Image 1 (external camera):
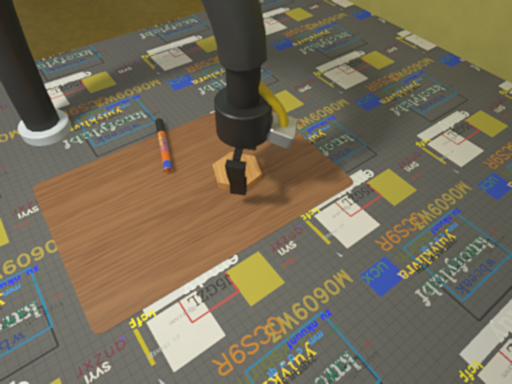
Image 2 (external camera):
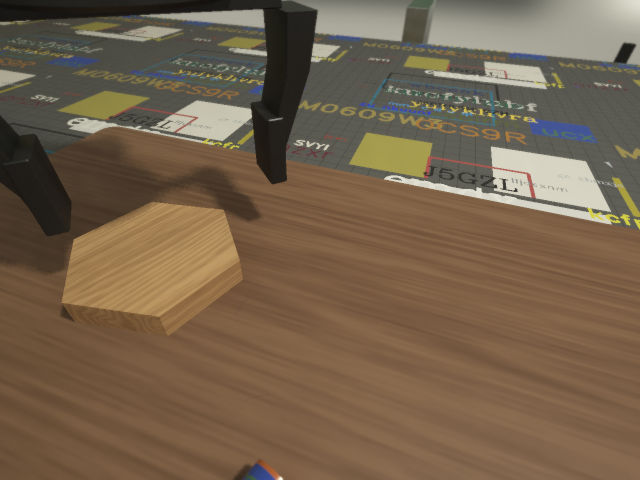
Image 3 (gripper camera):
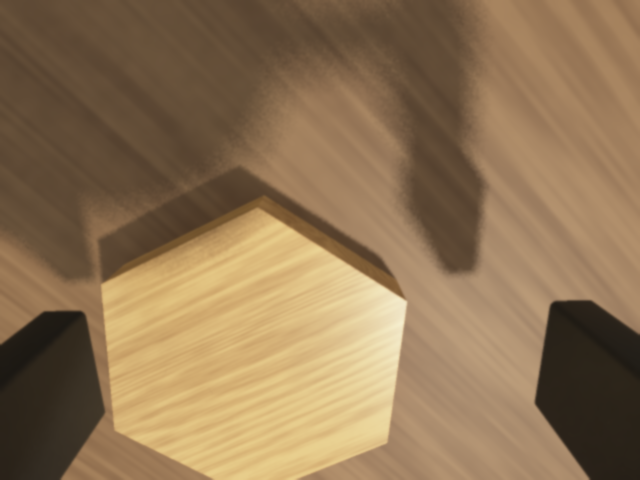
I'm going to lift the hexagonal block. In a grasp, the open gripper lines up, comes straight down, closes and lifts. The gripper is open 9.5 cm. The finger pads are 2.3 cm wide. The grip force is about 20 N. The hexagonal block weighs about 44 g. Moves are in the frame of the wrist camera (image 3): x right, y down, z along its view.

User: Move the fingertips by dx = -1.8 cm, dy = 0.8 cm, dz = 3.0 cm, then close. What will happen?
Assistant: It's held firmly, and lifts cleanly.

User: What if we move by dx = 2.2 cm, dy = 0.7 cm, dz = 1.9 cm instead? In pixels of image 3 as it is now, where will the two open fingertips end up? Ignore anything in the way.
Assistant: (222, 370) and (590, 362)
